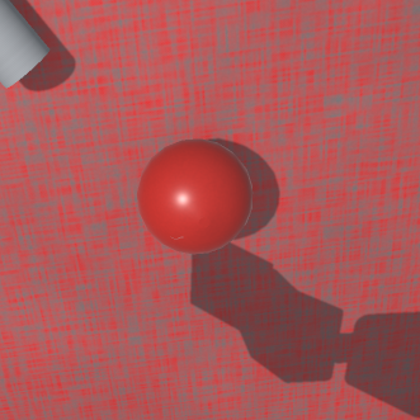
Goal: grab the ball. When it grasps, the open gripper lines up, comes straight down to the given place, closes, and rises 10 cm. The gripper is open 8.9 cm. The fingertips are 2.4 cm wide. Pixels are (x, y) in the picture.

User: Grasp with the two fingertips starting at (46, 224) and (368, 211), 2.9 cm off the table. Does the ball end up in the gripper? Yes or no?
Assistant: No
